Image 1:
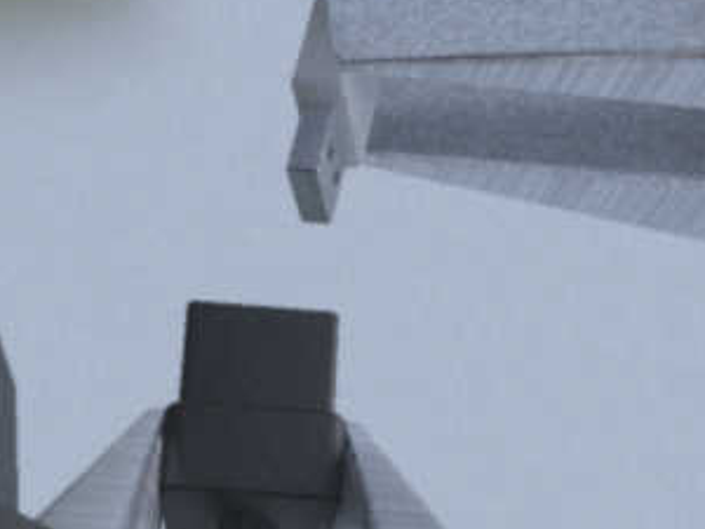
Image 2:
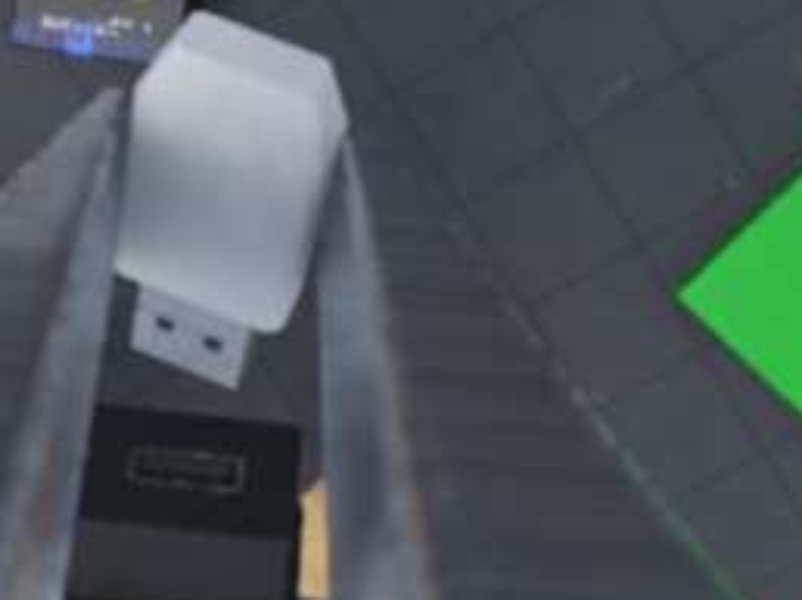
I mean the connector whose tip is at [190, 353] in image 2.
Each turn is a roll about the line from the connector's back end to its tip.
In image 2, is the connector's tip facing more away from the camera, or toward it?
away
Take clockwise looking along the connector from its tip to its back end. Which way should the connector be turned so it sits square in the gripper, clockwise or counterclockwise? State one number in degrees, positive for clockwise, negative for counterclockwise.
19
